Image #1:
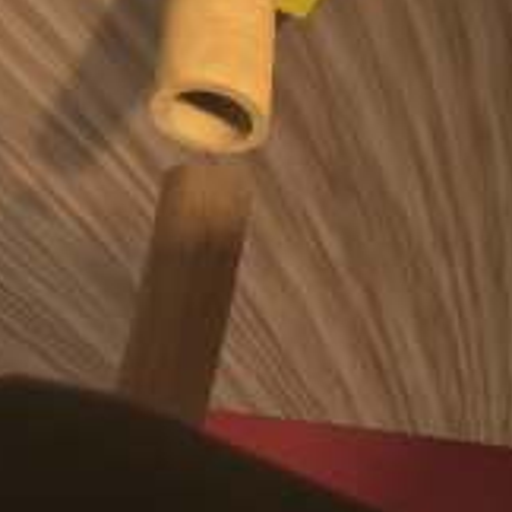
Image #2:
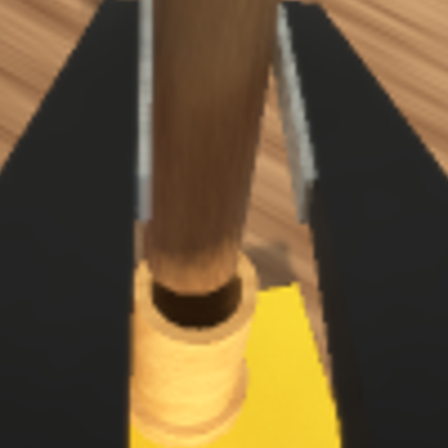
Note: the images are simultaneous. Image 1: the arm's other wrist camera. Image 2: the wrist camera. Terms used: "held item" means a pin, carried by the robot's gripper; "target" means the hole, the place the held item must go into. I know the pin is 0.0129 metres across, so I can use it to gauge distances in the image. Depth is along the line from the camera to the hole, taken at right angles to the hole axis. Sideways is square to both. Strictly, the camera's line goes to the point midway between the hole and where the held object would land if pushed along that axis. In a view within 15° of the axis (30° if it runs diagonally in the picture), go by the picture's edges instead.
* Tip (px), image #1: (207, 187)
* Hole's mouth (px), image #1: (209, 118)
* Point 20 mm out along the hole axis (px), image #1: (190, 239)
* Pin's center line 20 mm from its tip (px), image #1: (179, 319)
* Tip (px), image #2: (191, 252)
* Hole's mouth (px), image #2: (196, 287)
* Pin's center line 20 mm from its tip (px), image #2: (200, 168)
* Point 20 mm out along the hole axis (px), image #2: (205, 221)
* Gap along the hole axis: 11.2 mm
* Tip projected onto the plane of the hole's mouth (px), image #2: (187, 287)
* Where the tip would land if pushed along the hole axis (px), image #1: (215, 122)
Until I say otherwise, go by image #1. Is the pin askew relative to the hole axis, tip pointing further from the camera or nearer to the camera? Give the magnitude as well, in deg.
Nearer, 2.8°
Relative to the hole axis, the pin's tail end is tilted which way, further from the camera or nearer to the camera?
Further
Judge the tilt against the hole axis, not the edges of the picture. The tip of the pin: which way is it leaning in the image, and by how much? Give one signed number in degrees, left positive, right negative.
-1.6°
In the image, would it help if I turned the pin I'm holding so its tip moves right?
No
